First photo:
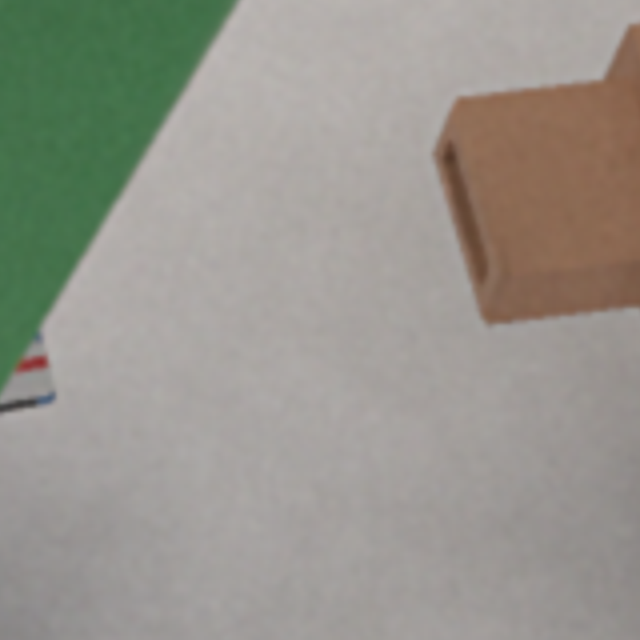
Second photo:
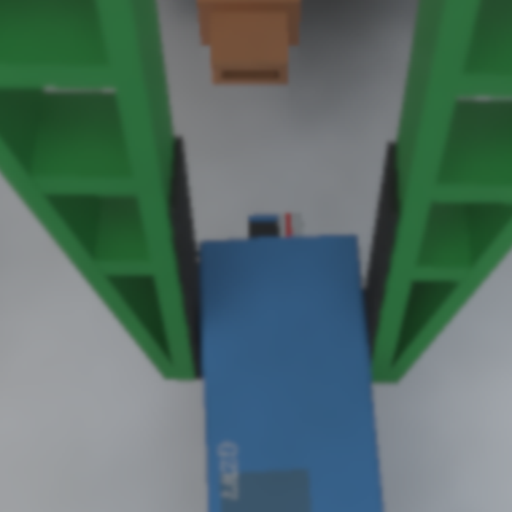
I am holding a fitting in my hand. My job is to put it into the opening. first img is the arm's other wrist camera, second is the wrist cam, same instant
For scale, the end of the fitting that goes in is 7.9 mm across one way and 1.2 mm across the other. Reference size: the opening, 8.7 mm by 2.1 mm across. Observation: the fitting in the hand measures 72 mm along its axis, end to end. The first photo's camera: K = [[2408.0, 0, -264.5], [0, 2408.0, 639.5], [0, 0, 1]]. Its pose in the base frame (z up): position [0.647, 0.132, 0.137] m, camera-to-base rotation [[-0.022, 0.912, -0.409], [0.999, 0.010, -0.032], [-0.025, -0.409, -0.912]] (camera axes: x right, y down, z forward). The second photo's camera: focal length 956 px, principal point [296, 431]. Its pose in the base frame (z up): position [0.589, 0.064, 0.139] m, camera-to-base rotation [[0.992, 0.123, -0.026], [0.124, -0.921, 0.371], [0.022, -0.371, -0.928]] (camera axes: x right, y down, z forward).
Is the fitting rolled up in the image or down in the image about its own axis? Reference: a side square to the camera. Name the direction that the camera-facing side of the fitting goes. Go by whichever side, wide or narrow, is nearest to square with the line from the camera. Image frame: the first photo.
Up
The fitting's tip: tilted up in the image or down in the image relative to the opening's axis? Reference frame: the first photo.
Up
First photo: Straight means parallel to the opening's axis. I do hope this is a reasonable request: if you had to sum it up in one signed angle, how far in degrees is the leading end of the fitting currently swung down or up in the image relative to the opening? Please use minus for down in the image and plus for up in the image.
+3.7°
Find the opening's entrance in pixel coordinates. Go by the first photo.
[465, 212]
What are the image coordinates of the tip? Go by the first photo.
[40, 337]
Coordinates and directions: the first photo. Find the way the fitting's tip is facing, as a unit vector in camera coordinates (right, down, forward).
[0.98, -0.18, -0.01]
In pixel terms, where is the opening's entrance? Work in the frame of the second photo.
[249, 74]
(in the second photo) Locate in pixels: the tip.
[274, 216]
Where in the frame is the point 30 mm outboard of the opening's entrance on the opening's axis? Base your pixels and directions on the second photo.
[251, 243]
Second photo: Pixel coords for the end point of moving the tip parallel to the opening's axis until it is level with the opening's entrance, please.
[272, 84]
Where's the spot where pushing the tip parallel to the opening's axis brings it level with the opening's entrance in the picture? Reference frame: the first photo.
[471, 284]
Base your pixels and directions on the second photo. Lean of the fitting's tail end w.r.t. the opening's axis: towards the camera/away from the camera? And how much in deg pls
Away, 3.3°
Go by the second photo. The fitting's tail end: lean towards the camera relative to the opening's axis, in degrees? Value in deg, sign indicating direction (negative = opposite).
-3.3
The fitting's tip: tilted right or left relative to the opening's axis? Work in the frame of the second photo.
Left
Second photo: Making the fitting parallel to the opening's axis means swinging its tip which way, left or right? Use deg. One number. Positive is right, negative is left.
2.3
